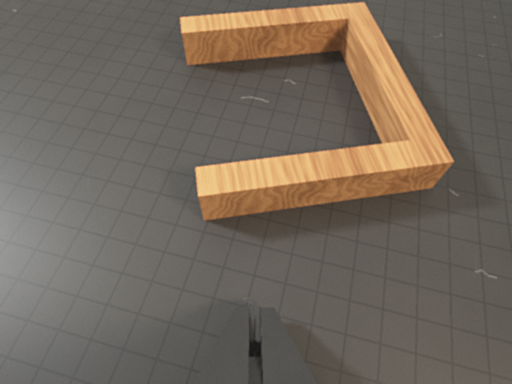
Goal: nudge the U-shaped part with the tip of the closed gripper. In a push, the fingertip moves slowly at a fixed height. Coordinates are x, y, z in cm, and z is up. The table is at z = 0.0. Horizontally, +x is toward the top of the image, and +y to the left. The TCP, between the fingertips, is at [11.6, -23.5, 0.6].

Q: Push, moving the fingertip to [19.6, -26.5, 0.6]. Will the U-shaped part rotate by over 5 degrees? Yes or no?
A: No
